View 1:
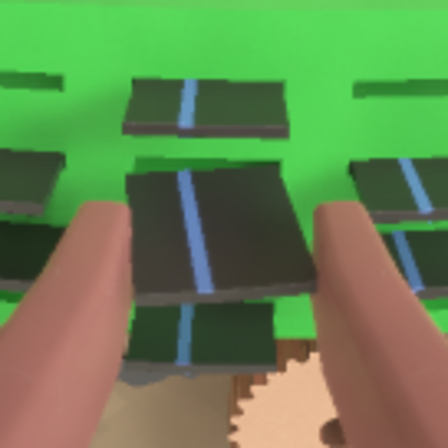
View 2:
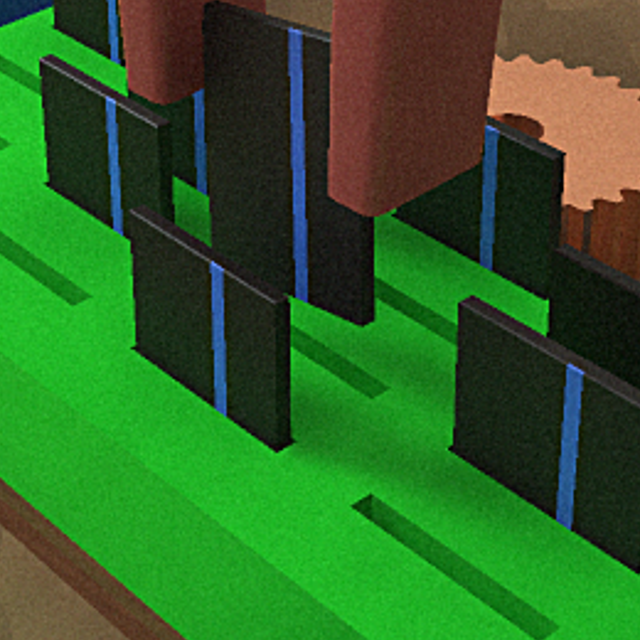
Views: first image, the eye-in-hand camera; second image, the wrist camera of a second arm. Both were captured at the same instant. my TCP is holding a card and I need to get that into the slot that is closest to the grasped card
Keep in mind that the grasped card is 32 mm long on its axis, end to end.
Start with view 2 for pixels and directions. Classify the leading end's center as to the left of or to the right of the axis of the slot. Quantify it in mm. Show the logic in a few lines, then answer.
Leading end at (290, 291), slot at (303, 343)
Gap along the axis ≈ 8.9 mm
Pushed straight in, it lands at (290, 354)
Its miss has a component of 12.6 px to the left
Scale that way ≈ 8.77 px/mm
Offset = 12.6 / 8.77 = 1.4 mm
Answer: Left, 1.4 mm

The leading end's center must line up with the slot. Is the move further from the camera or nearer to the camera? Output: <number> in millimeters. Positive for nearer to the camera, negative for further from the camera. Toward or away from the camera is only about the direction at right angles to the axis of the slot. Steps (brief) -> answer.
View 2: leading end at (290, 291), slot at (303, 343)
View 1: leading end at (201, 174), slot at (207, 166)
Let g be the gap along the axis, d the offset away from view 2's camera, and s the offset to the right in view 2
s ≈ -1.4 mm
In view 2 it looks 5.8 mm out along the axis: 0.8 g + 0.6 d = 5.8
In view 1 it looks -0.8 mm across the axis (right is positive): 0.75 d - 0.66 s = -0.8
Solving: g = 9.0 mm, d = -2.3 mm
Answer: -2.3

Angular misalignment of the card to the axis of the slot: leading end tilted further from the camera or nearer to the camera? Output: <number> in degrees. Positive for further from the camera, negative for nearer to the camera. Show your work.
If it were straight, the card would be seen about 55° from end-on
It's seen about 65° from end-on
Its tail end leans 65 - 55 = 10° further from the camera, so its leading end points nearer to the camera
Answer: -10

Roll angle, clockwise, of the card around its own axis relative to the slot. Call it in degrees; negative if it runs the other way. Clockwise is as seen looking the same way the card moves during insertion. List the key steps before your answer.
Across its leading end, its midline runs from (283, 293) to (296, 288)
Matched to the slot, that would run from (283, 293) to (297, 288)
So it's rolled about 1° anticlockwise
Answer: -1
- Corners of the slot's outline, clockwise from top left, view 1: (132, 156), (282, 159), (281, 176), (132, 172)
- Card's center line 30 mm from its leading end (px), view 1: (226, 287)
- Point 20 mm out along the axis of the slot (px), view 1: (204, 220)
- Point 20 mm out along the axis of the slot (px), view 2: (302, 197)
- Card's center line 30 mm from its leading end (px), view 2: (283, 39)
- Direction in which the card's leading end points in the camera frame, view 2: [0.08, 0.95, 0.31]
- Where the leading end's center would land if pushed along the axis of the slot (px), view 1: (203, 152)

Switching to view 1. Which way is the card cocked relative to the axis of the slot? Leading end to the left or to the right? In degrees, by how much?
Left, 8 degrees
